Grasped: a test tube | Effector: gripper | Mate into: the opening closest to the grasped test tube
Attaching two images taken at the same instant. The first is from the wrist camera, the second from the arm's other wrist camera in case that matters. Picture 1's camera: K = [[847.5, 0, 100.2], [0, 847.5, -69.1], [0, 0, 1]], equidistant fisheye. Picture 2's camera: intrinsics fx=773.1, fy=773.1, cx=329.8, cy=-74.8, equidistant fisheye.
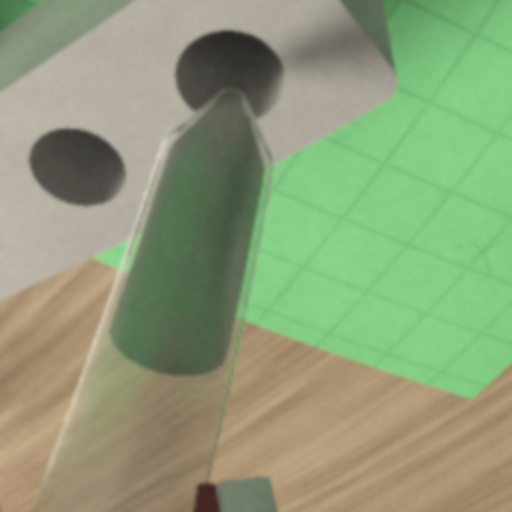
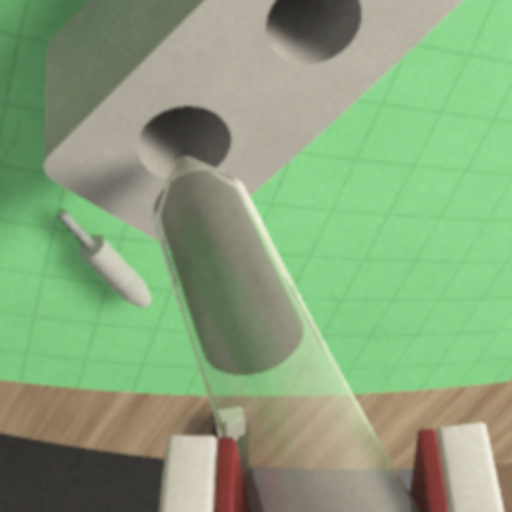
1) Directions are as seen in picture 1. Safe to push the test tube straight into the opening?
Not yet. Swing the test tube's tail end 3° right and 7° to the near side, pivoting on its tip. Shift the test tube 1.1 mm left. Then guide it straight in.

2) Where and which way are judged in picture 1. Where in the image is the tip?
(232, 97)

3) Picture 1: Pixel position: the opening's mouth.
(229, 78)

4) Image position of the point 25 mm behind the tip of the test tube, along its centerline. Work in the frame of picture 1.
(208, 193)

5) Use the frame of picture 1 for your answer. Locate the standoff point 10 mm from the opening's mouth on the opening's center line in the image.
(225, 107)

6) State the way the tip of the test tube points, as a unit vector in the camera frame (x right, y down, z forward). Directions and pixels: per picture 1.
[0.27, -0.48, 0.84]

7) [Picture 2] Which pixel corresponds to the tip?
(184, 165)

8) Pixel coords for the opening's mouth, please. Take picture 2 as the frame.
(184, 144)

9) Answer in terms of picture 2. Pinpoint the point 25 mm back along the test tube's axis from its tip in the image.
(210, 232)

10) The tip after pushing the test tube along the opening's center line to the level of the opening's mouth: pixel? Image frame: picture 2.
(179, 146)

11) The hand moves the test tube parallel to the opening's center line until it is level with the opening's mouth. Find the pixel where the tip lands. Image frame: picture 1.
(235, 78)
